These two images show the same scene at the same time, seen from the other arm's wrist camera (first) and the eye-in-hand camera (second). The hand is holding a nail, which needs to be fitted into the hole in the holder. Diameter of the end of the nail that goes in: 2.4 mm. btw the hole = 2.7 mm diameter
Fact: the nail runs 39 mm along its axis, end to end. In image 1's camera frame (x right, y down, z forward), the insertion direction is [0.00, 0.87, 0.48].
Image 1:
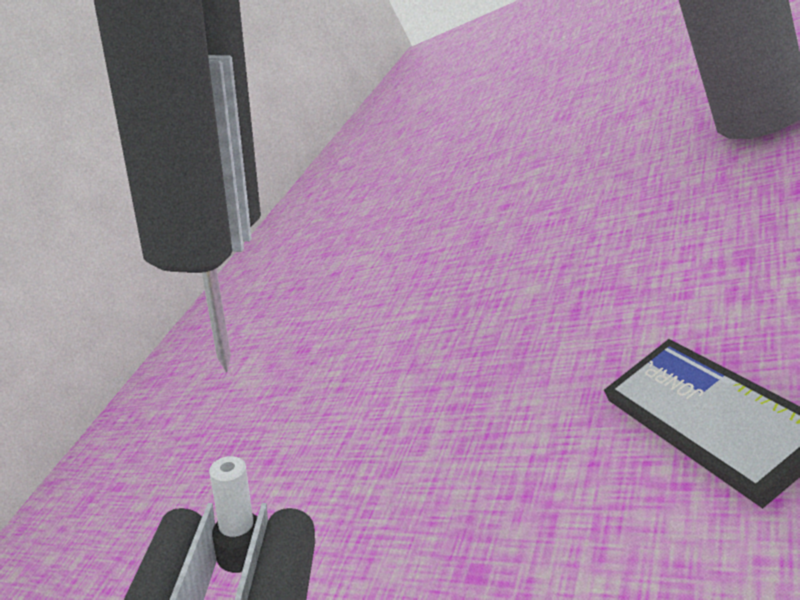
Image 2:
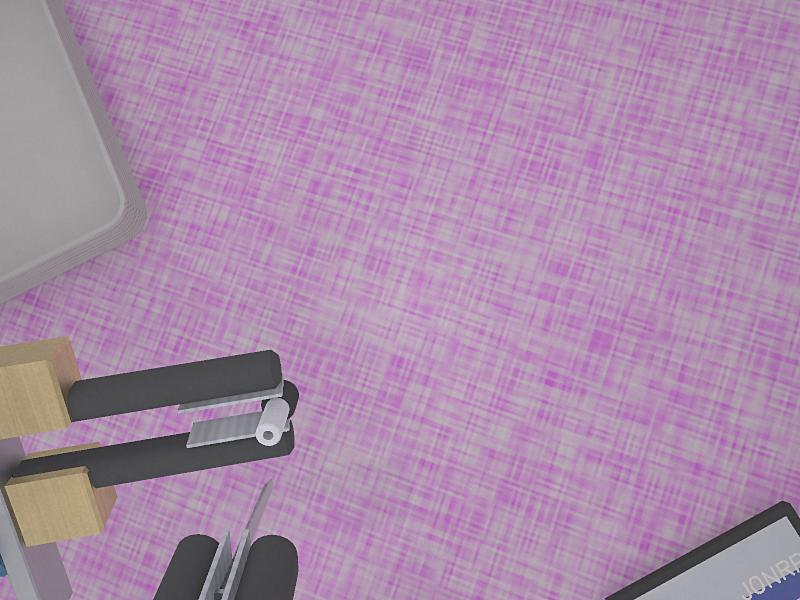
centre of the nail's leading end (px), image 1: [226, 371]
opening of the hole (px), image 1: [227, 466]
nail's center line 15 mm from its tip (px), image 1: [214, 299]
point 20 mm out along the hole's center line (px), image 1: [213, 376]
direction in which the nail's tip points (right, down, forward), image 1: [0.01, 0.84, 0.54]
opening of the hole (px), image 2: [268, 435]
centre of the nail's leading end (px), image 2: [271, 478]
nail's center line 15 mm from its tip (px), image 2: [254, 520]
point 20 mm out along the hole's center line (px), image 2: [252, 481]
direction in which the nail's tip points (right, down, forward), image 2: [0.07, -0.34, 0.94]
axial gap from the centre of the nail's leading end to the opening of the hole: 18.2 mm
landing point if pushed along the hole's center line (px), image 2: [284, 437]
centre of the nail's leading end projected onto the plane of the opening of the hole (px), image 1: [238, 452]
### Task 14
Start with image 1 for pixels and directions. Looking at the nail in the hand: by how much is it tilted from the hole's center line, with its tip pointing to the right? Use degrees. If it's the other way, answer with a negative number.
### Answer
1
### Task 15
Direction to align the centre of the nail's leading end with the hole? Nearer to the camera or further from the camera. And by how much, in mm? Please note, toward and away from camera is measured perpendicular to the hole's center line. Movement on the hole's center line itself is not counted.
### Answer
nearer, 3.4 mm
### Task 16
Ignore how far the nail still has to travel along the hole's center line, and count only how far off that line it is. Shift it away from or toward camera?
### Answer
Toward
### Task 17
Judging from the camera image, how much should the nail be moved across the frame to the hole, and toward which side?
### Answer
2.2 mm toward the left
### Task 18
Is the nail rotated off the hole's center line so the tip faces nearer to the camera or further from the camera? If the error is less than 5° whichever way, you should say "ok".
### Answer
ok
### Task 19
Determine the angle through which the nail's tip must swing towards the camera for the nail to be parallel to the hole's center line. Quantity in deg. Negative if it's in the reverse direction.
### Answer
3
